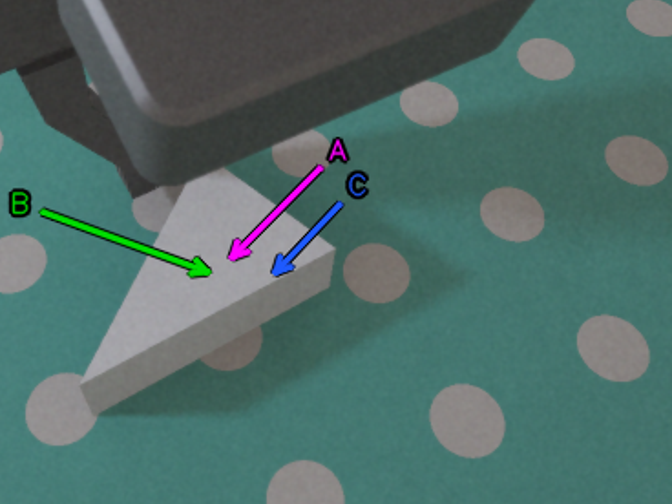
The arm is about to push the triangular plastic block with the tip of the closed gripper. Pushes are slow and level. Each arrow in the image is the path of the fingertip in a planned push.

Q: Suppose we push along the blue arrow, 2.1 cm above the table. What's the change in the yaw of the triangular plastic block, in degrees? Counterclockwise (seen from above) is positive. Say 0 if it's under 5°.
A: -28
